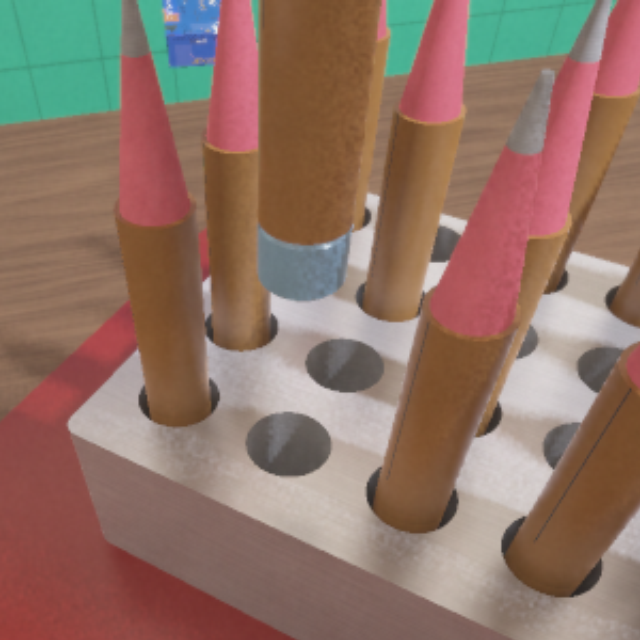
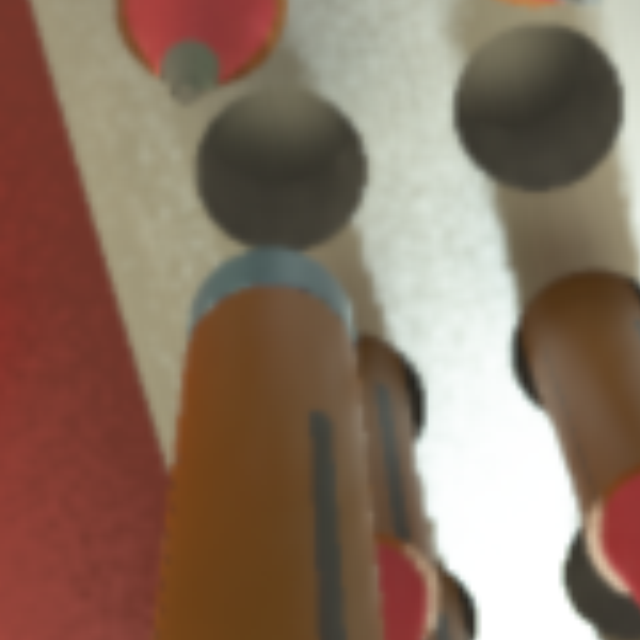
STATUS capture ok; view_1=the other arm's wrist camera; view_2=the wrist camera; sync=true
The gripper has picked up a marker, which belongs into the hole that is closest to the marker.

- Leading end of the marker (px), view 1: [301, 277]
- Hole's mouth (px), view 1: [288, 443]
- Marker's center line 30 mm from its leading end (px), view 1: [313, 97]
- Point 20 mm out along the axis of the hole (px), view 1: [292, 381]
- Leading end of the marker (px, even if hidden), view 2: [270, 322]
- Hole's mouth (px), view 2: [281, 171]
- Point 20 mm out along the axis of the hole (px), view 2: [282, 221]
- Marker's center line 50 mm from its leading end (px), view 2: [269, 552]
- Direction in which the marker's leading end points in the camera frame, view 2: [0.00, -0.29, 0.96]
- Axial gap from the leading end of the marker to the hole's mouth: 47.6 mm
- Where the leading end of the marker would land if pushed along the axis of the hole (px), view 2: [269, 184]
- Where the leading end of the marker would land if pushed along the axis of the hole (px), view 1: [289, 450]

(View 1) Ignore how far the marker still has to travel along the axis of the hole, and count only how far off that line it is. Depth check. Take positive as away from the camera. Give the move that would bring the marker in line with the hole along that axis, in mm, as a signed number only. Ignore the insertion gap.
+2.1

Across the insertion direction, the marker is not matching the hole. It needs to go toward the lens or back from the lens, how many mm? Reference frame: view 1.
Back from the lens, 2.1 mm.

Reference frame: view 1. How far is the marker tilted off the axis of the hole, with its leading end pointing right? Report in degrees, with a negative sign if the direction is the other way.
0

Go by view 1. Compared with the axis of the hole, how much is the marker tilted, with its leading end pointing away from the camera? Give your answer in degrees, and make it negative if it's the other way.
0

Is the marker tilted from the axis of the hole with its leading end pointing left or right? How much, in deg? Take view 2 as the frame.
0 degrees

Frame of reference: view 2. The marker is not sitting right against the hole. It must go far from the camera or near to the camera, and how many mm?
Near to the camera, by 1.6 mm.

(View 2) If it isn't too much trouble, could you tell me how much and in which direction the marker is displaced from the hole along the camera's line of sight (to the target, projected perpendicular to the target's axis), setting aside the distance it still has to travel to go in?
1.6 mm away from the camera
